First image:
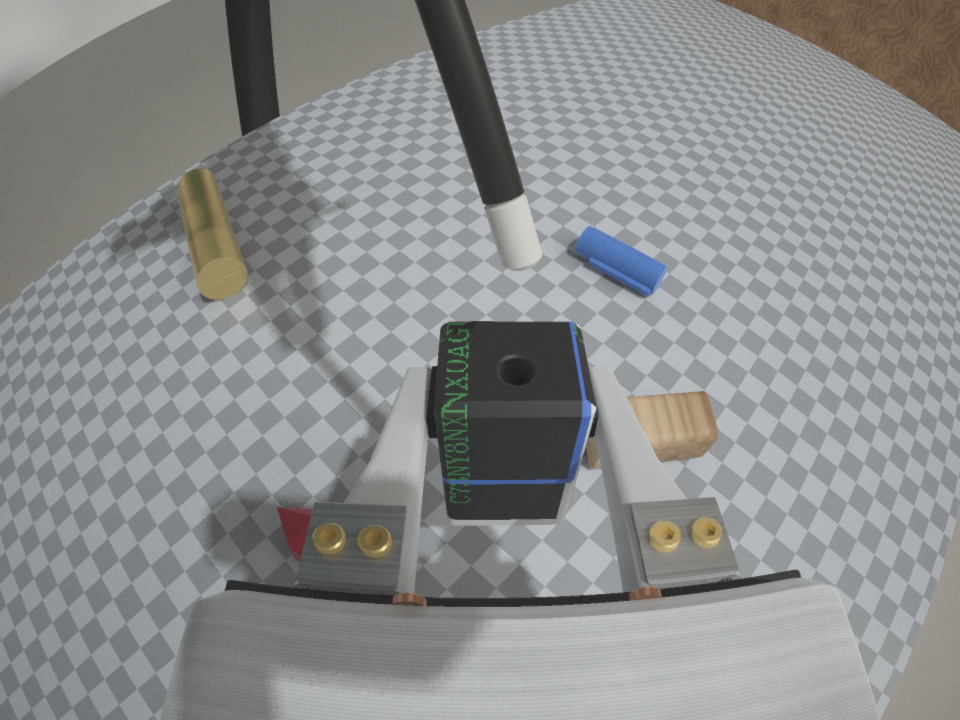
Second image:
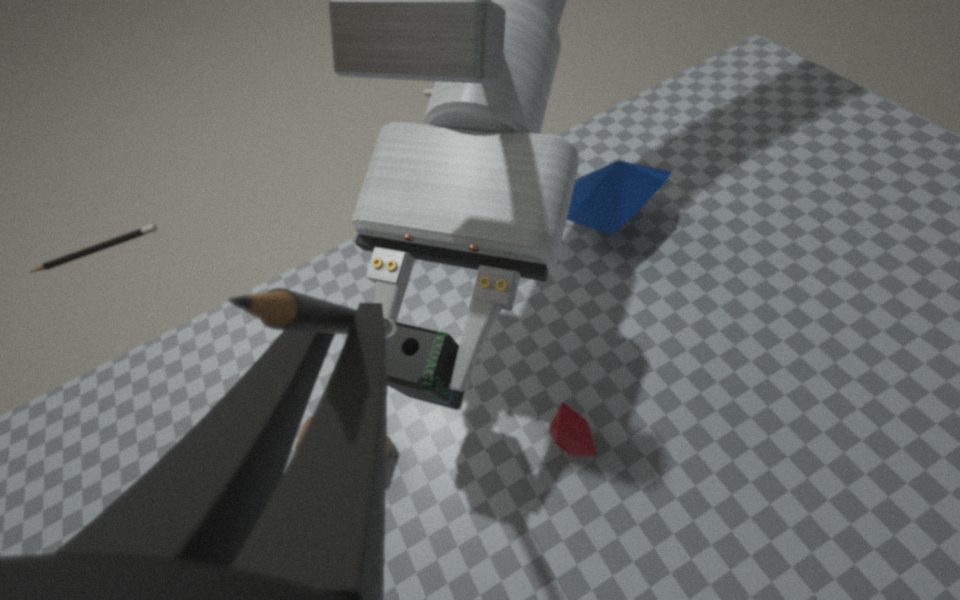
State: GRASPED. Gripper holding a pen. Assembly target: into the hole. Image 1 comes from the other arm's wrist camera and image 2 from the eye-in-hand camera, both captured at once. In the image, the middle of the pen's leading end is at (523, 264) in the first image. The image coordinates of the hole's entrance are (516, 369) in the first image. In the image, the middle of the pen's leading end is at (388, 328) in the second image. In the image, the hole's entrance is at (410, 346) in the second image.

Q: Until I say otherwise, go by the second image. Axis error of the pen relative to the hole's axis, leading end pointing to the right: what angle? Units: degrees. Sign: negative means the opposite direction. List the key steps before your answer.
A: Leading end at (388, 328)
50 mm back along its center line: (359, 323)
If it were straight, that would be at (326, 275)
The difference has a component of 33.3 px to the right
At about 3.06 px/mm, that's 33.3 / 3.06 = 10.9 mm
Its back end leans asin(10.9 / 50) = 13° that way, so its leading end points to the left
Answer: -13
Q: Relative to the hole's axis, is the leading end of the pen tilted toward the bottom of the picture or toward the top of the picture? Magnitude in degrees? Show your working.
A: Leading end at (388, 328)
50 mm back along its center line: (359, 323)
If it were straight, that would be at (326, 275)
The difference has a component of 45.8 px toward the bottom of the picture
At about 3.07 px/mm, that's 45.8 / 3.07 = 14.9 mm
Its back end leans asin(14.9 / 50) = 17° that way, so its leading end points toward the top of the picture
Answer: 17° up
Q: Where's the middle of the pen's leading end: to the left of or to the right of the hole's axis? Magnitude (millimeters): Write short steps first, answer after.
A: Leading end at (388, 328), hole at (410, 346)
Gap along the axis ≈ 26.7 mm
Pushed straight in, it lands at (410, 347)
Its miss has a component of 0.0 px to the right
Scale that way ≈ 2.09 px/mm
Offset = 0.0 / 2.09 = 0.0 mm
Answer: 0.0 mm
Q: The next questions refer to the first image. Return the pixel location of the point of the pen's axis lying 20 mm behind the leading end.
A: (490, 154)
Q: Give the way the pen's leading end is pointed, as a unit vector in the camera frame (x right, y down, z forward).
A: [0.29, 0.81, 0.51]
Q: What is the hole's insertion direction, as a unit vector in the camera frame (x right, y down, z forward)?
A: [0.00, 0.69, 0.72]
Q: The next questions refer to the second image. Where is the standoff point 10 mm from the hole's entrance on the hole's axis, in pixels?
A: (402, 340)
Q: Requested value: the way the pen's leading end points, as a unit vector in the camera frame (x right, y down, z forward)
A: [-0.03, 0.09, 1.00]
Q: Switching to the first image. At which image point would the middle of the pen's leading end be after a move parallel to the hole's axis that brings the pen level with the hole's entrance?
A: (516, 369)
